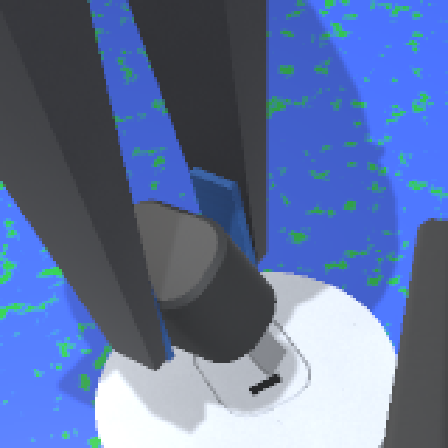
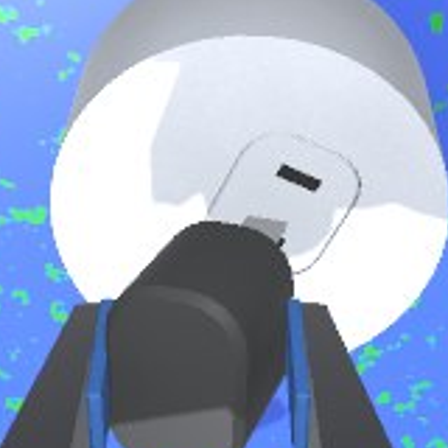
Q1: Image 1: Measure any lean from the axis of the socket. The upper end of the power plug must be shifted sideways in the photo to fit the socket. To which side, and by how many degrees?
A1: Right, 19°
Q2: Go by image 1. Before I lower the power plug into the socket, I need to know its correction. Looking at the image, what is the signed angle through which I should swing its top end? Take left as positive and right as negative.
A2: -19°
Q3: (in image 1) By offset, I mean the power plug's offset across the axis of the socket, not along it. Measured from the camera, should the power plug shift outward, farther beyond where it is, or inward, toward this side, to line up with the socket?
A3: Outward
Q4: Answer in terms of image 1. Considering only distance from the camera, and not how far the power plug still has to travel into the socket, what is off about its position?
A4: It is too close to the camera
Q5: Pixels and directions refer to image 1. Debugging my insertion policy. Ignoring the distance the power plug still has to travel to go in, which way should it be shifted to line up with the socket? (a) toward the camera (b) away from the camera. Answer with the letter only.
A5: b
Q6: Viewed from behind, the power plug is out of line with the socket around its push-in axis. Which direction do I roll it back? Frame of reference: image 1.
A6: Clockwise
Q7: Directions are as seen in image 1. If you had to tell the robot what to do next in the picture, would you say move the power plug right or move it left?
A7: I'd say move it left.
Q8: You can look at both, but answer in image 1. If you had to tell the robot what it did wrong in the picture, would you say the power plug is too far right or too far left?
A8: I'd say it's too far right.
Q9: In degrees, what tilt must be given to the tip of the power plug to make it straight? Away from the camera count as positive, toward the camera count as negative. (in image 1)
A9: -5°
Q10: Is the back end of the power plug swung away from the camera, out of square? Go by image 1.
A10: No
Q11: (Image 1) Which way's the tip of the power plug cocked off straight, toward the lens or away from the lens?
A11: Away
